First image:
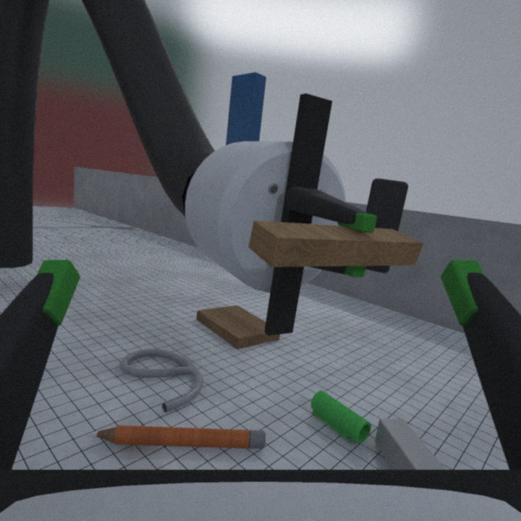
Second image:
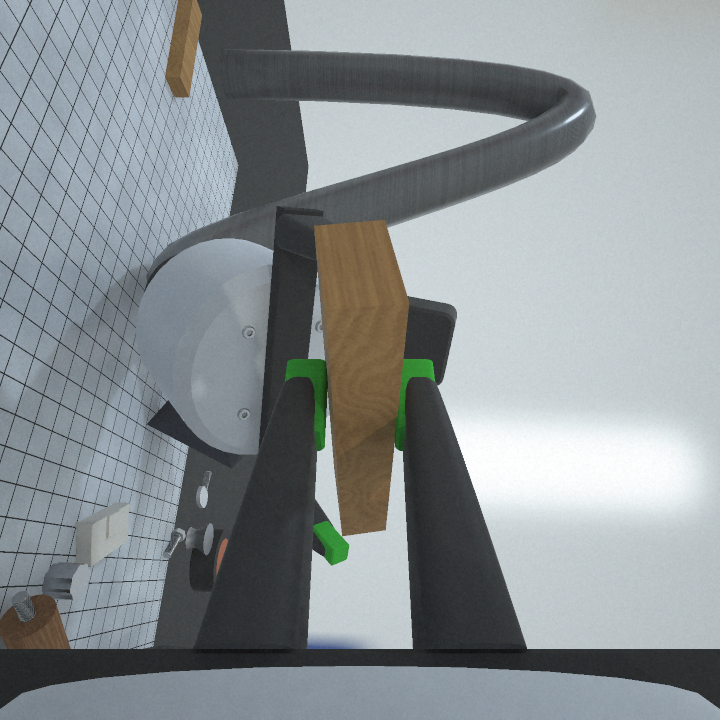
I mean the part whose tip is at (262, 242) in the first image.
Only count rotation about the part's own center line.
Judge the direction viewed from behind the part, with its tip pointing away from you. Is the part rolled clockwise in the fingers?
no

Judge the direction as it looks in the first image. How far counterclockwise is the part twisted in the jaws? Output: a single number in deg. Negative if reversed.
-8

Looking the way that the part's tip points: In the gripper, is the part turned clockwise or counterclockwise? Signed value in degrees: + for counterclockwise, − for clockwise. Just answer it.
+8
